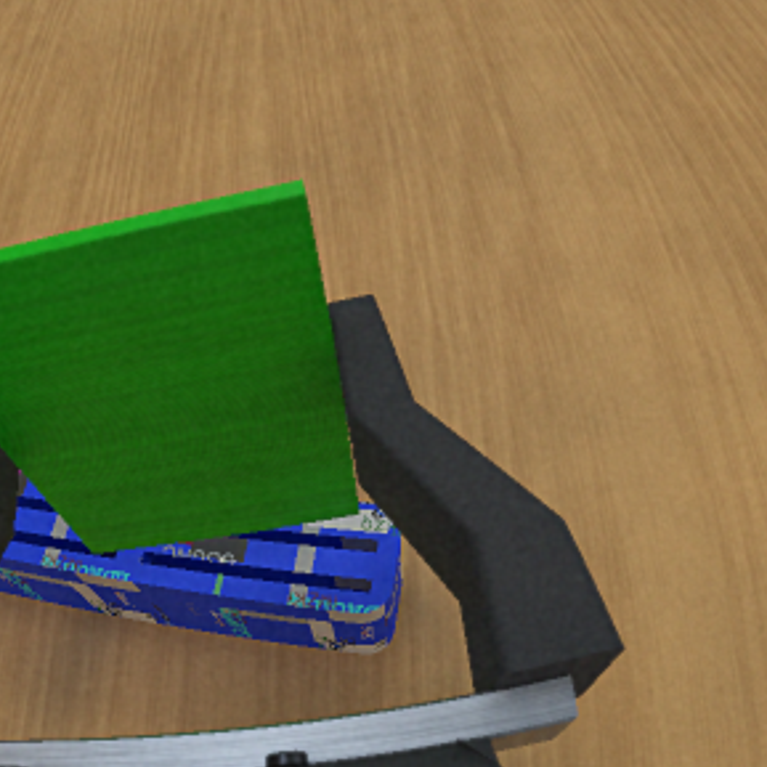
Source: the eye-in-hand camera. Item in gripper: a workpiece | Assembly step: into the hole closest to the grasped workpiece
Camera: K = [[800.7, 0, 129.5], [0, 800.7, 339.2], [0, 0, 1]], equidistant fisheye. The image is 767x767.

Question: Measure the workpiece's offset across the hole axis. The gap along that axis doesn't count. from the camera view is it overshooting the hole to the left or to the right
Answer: to the left
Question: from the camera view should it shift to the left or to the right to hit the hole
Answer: to the right
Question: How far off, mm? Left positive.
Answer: 1.9 mm
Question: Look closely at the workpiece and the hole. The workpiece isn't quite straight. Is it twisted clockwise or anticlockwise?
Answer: anticlockwise
